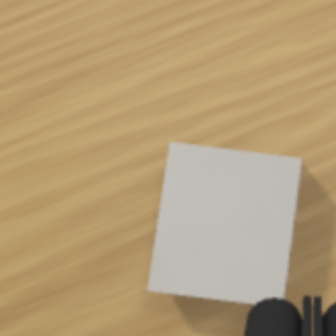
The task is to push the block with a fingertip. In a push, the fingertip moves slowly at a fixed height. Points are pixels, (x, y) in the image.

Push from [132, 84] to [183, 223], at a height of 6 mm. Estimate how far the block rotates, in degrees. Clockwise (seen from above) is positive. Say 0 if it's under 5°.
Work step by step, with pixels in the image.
In the image, it goes mostly down.
The center of mass is at [230, 223].
The push's line passes left of the center of mass.
Pushing down, left of the center of mass, turns it counterclockwise.
Answer: -6
